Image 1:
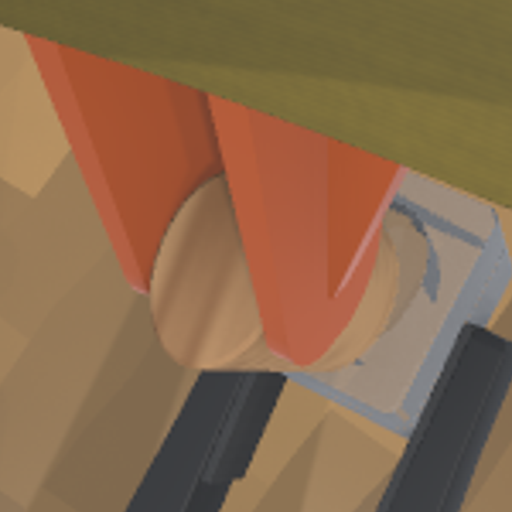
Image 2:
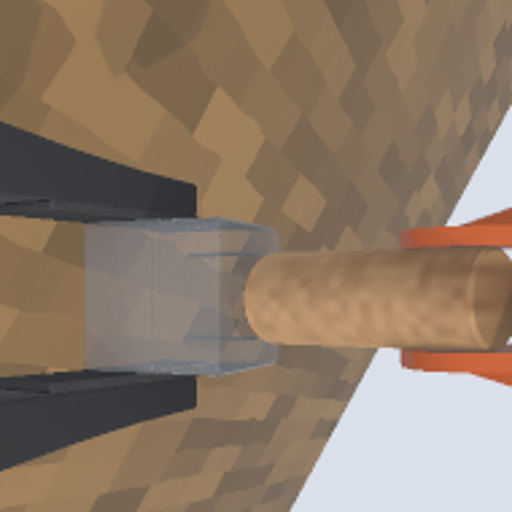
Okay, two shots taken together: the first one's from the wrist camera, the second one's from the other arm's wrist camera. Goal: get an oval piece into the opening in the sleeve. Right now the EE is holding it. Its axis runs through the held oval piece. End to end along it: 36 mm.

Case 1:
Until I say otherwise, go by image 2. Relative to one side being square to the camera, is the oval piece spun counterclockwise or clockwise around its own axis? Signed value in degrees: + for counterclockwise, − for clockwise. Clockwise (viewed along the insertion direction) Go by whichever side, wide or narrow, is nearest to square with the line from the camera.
+1
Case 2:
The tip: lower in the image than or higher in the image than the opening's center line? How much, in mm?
Lower, 0.3 mm
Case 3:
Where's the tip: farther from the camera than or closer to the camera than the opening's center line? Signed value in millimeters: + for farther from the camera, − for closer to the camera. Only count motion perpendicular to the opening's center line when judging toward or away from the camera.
-5.0
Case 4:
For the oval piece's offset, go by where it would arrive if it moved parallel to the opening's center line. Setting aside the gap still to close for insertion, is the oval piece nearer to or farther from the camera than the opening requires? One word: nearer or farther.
nearer
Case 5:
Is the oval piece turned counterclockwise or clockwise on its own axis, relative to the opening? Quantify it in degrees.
Counterclockwise, 1 deg
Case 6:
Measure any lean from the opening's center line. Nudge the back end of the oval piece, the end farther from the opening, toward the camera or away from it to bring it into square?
Away from it
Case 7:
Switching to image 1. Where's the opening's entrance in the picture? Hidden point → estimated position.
(365, 273)
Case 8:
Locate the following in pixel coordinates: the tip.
(339, 294)
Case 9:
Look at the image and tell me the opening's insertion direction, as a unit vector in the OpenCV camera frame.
[0.26, 0.08, 0.96]
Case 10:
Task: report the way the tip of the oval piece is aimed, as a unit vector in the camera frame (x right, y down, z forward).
[0.36, -0.13, 0.92]
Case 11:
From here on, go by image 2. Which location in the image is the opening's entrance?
(251, 296)
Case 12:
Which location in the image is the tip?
(276, 298)
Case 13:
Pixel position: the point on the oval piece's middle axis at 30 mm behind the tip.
(457, 298)
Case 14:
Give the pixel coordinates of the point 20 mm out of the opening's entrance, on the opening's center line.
(369, 296)
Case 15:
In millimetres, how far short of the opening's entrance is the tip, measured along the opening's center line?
5.9 mm
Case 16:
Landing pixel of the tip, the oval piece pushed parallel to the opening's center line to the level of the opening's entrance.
(241, 298)
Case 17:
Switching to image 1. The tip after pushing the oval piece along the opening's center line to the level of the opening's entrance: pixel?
(350, 306)
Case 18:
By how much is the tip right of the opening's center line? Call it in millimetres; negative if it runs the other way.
-2.2
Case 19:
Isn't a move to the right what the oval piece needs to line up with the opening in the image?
Yes
